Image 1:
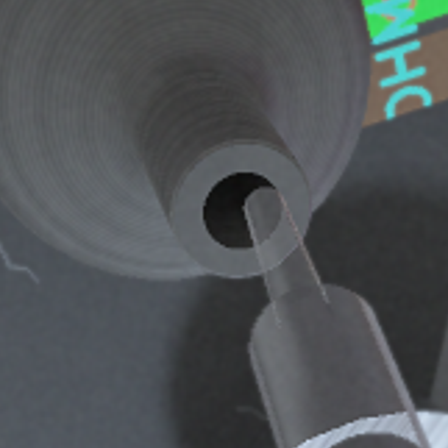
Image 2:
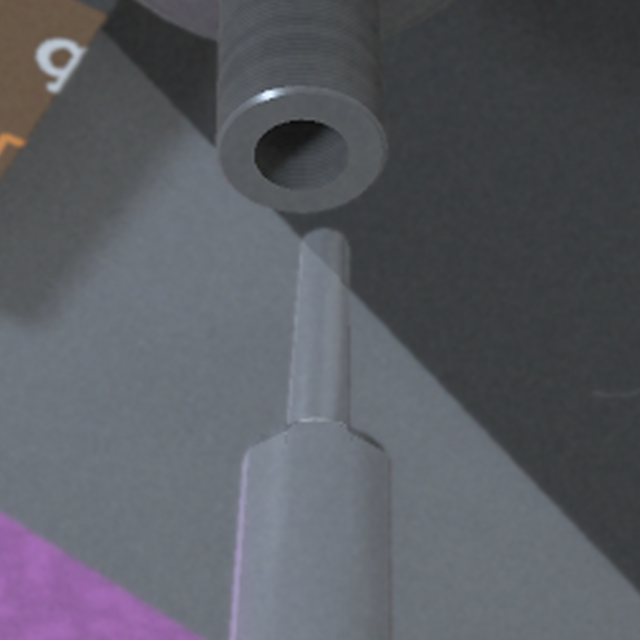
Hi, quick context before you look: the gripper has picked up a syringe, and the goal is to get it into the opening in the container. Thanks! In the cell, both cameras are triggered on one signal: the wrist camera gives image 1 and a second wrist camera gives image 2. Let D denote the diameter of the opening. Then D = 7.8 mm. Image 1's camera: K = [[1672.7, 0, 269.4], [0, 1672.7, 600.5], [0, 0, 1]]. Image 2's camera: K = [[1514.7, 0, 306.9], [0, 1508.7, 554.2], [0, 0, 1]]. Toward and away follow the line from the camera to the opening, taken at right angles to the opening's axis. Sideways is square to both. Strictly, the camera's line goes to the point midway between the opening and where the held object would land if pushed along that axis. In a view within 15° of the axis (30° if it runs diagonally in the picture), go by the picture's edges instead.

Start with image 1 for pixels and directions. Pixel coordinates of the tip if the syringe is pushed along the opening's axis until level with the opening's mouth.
[247, 178]

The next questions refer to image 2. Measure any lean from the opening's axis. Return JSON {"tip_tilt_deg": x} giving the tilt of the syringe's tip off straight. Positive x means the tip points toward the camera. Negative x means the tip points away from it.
{"tip_tilt_deg": -6}

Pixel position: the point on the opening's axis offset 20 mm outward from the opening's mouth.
[304, 347]

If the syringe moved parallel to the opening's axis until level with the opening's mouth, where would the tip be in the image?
[323, 179]

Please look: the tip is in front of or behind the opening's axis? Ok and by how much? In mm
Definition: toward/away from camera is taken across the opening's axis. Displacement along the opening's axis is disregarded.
behind, 2.8 mm

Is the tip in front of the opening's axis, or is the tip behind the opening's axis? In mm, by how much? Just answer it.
behind, 2.8 mm

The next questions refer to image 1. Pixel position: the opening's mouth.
[242, 211]

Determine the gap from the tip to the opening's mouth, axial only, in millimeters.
7.5 mm

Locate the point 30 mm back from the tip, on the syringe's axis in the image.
[328, 382]

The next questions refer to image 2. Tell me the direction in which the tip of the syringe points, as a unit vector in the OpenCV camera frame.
[0.03, -0.80, 0.60]

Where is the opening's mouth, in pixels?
[301, 155]

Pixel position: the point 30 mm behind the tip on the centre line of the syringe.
[315, 538]

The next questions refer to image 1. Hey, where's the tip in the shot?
[264, 206]

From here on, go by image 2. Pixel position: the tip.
[324, 246]

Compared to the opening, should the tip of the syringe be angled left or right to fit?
Left.

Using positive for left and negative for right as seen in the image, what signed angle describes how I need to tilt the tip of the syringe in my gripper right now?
2°
